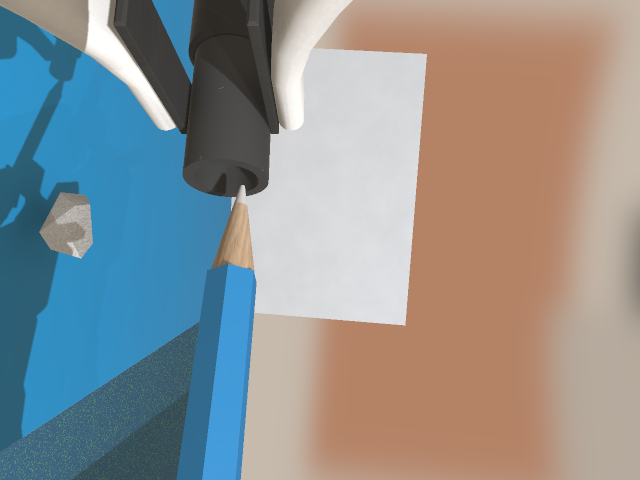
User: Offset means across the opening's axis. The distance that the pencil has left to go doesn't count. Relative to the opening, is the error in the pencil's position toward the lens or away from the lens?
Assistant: Toward the lens
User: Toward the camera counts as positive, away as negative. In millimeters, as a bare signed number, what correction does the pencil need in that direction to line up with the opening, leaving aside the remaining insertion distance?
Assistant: -0.9
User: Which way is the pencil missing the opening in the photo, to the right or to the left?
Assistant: It's missing it to the right.
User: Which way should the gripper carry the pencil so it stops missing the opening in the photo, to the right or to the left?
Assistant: It should carry it to the left.
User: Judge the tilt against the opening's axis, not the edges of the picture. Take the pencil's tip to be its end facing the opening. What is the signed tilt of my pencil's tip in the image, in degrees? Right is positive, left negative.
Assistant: 3°
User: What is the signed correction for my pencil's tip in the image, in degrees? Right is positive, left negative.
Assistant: -3°
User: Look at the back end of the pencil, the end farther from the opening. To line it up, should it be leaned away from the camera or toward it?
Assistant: Away
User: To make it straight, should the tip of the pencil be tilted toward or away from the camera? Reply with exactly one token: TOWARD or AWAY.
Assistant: TOWARD
